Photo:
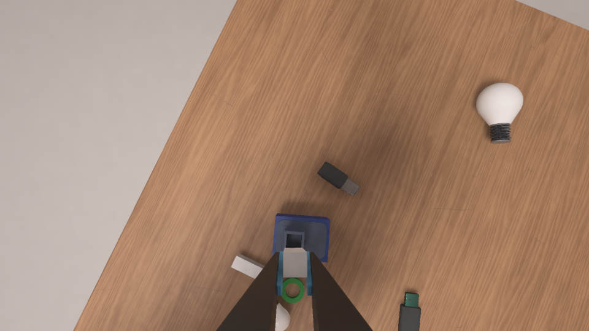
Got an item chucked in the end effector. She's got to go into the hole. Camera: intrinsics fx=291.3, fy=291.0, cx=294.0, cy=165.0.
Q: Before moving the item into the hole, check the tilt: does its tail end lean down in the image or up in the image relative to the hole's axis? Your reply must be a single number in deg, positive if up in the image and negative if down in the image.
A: 8
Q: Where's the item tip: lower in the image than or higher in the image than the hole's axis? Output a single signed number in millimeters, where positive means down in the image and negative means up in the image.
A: 1
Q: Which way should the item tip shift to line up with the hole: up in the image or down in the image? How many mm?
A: 1 mm up
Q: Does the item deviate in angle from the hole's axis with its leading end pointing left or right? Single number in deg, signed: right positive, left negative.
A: -1
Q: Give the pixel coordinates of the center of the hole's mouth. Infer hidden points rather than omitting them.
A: [293, 241]
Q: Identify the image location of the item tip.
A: [293, 257]
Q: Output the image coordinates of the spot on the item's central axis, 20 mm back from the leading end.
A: [294, 259]
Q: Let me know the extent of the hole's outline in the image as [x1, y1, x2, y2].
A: [285, 233, 302, 250]
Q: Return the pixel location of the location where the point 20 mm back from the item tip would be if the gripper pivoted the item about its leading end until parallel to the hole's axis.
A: [293, 264]
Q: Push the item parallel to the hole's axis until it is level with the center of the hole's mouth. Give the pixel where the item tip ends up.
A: [293, 243]
